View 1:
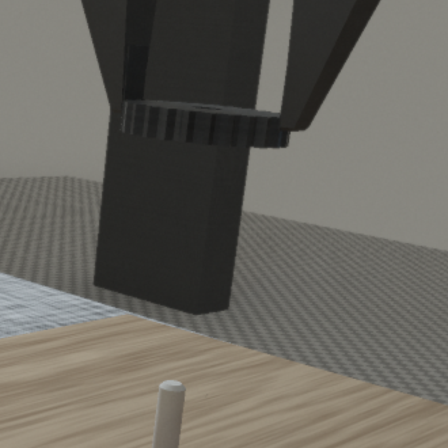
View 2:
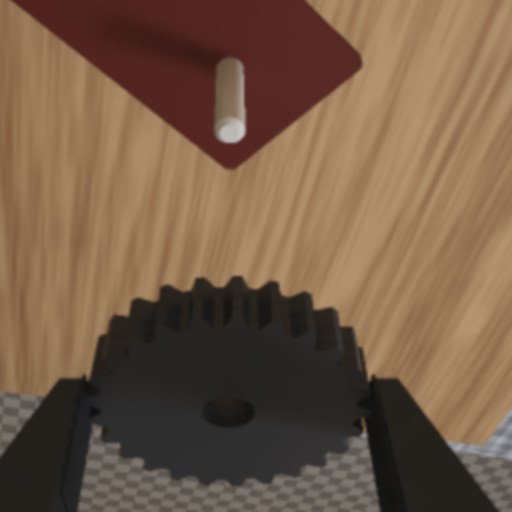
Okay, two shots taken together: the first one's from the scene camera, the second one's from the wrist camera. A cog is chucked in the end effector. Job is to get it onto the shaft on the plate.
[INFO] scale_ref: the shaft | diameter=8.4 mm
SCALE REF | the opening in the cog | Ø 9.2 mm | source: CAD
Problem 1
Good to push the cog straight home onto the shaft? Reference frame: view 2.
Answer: Yes. It's lined up and straight, so push it straight on.
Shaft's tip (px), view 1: (173, 382)
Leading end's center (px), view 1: (203, 137)
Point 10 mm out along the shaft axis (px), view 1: (176, 352)
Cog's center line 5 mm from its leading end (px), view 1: (205, 120)
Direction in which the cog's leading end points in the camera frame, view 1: [-0.08, 0.96, 0.28]
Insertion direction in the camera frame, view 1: [-0.08, 0.96, 0.28]
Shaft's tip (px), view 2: (229, 133)
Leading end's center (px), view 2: (228, 370)
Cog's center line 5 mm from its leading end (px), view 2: (228, 394)
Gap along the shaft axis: 75.9 mm
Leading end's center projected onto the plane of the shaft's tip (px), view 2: (229, 134)
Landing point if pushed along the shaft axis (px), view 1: (173, 382)
